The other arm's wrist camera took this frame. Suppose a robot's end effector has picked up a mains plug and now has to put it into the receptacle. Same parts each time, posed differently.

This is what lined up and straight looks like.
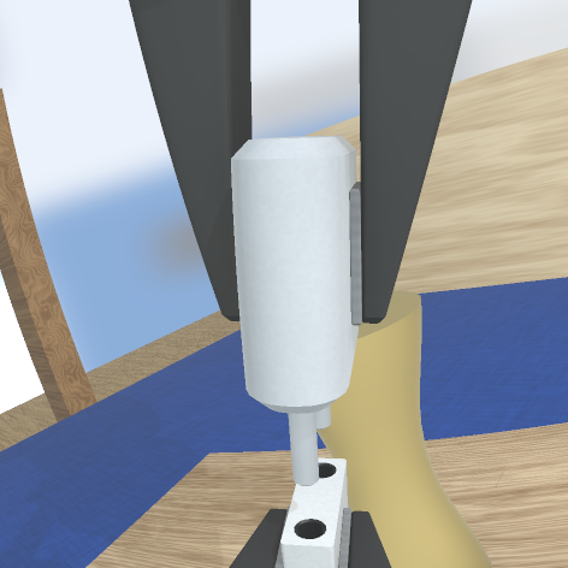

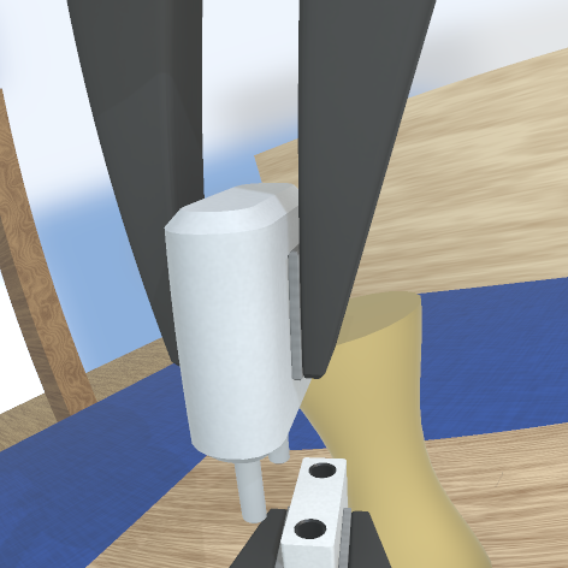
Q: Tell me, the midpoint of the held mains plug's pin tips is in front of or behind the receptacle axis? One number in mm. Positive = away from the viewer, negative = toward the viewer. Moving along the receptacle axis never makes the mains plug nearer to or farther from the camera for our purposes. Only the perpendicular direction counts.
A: 2

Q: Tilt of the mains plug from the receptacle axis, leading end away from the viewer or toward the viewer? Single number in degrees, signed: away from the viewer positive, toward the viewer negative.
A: 1

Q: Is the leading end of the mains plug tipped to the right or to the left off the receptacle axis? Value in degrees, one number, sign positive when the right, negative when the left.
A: 0

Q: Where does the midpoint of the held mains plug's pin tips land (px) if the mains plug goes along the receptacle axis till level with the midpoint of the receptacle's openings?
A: (269,495)

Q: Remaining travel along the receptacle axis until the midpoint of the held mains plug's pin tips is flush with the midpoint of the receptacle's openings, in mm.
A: 2 mm

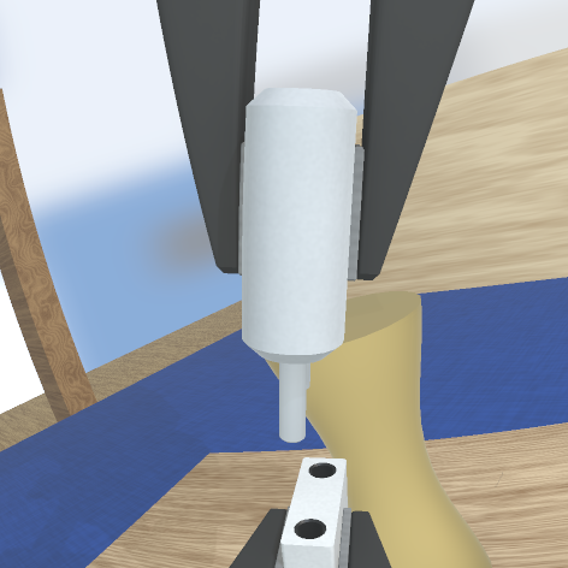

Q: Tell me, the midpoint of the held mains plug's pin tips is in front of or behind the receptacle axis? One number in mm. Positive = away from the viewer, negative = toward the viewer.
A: 3

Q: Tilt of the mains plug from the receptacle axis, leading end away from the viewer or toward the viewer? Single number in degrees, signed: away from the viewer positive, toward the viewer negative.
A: 1

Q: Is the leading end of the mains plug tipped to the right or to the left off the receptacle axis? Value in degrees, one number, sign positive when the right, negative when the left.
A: -4

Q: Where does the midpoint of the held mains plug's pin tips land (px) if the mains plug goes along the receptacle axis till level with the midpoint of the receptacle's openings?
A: (301,488)

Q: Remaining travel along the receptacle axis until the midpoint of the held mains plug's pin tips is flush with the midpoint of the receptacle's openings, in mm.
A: 18 mm

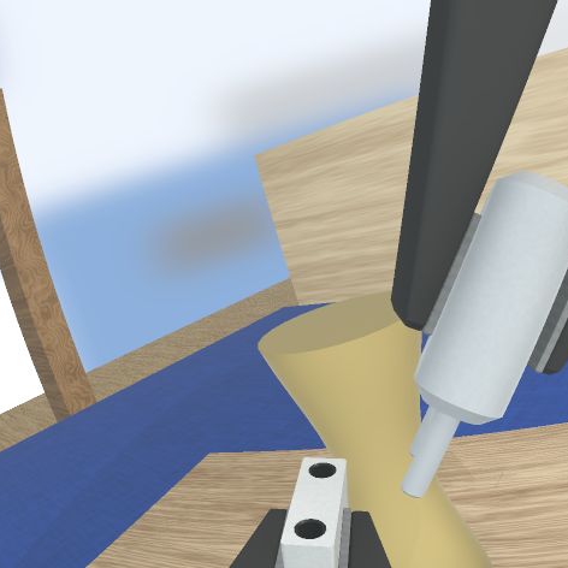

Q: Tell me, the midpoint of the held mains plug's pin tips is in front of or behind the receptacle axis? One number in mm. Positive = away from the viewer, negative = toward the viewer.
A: -1

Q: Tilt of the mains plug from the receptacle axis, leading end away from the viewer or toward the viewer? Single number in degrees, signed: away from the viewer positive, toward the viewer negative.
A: -10

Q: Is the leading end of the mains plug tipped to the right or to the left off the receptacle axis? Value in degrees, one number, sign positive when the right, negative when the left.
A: -23

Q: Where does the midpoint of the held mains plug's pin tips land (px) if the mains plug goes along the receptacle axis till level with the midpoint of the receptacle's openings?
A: (413,498)

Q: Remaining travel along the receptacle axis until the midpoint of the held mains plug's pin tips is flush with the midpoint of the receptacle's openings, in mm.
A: 6 mm

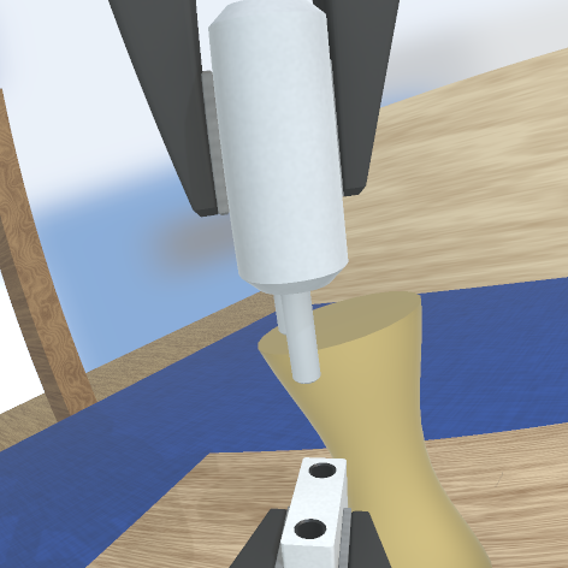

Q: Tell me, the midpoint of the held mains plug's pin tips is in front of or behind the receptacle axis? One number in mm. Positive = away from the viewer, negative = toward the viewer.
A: 1

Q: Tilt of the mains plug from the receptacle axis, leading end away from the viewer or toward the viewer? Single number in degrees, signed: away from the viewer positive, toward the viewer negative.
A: 4

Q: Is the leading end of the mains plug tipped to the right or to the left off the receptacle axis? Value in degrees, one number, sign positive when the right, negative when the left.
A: 5

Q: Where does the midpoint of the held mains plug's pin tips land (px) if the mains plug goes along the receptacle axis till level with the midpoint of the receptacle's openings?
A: (307,494)

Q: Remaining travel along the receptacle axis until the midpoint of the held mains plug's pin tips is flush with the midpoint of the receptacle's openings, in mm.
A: 30 mm

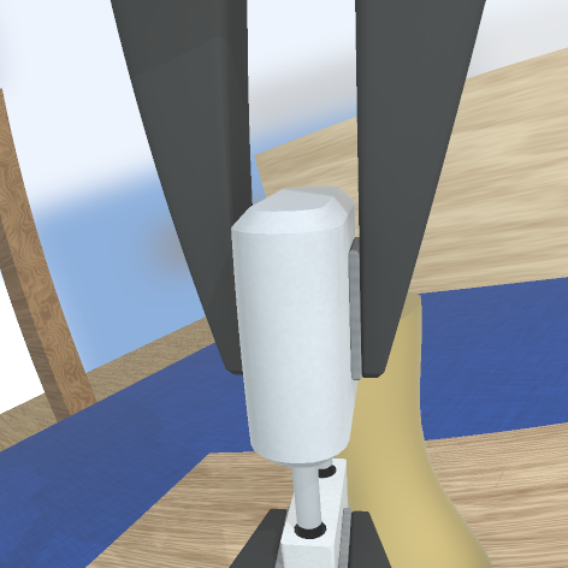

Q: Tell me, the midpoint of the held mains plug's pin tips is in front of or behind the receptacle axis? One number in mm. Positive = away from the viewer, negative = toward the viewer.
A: 0

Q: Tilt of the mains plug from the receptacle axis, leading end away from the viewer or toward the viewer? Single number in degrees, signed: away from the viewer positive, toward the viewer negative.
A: 0

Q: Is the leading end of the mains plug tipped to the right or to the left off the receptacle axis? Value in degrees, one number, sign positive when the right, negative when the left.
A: 0

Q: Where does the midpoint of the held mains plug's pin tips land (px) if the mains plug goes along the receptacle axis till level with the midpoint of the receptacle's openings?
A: (316,498)

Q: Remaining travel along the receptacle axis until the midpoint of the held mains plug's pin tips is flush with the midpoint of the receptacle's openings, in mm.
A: 2 mm
